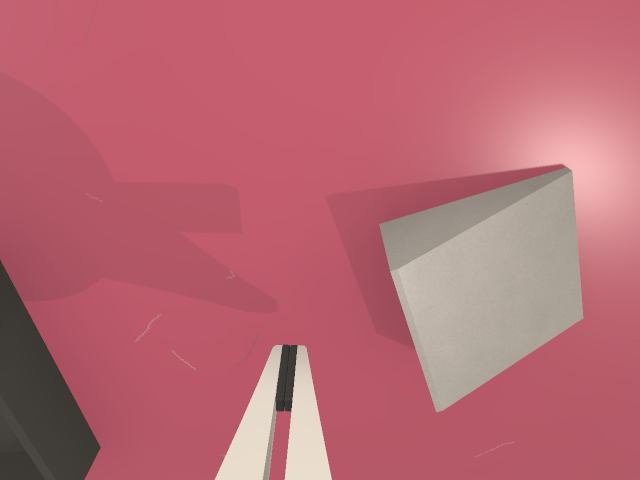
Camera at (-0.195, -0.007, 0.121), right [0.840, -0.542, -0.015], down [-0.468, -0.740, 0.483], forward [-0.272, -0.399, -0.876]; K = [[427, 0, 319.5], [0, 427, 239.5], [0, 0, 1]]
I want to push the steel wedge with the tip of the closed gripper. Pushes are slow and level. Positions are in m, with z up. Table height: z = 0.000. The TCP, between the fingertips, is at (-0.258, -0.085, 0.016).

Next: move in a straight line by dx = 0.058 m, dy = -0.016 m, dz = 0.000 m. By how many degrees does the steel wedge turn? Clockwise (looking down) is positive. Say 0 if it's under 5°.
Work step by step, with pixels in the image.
The push goes from (290, 350) to (477, 307).
In the image, it goes mostly right.
The center of mass is at (469, 293). Projected to the push's height, it's at (475, 306).
The push's line passes through the center of mass.
Pushing right, through the center of mass, slides it with almost no turn.
Answer: 0
